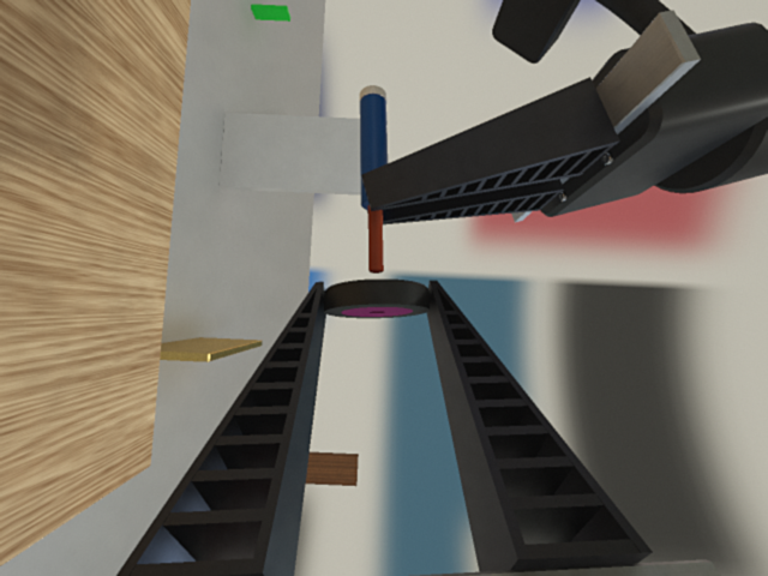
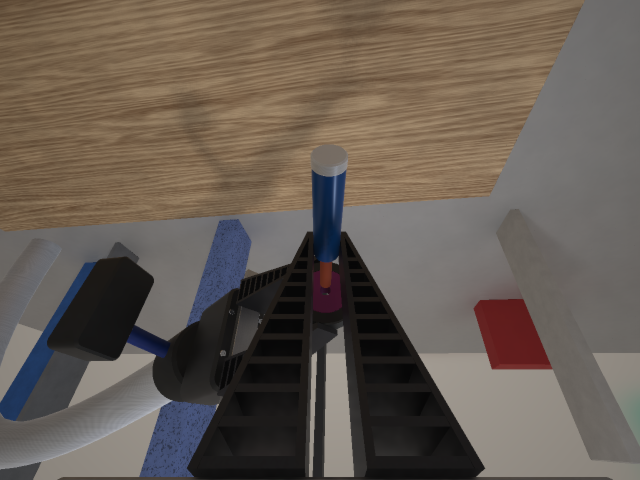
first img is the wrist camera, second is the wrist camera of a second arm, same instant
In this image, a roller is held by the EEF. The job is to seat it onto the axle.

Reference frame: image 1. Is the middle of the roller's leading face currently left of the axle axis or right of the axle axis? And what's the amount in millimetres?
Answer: 0.0 mm
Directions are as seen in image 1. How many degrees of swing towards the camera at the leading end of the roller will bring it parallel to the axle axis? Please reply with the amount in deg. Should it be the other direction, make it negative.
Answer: 0
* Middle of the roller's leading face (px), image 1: [376, 290]
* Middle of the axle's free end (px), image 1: [376, 271]
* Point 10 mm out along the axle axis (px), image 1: [376, 294]
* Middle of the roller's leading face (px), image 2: [325, 290]
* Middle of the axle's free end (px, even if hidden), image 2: [325, 283]
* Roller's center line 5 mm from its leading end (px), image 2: [325, 294]
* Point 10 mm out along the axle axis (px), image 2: [325, 291]
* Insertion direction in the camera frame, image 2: [0.00, -0.63, -0.77]
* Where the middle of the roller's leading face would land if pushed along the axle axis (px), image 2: [325, 283]
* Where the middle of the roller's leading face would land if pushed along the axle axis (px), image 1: [376, 271]
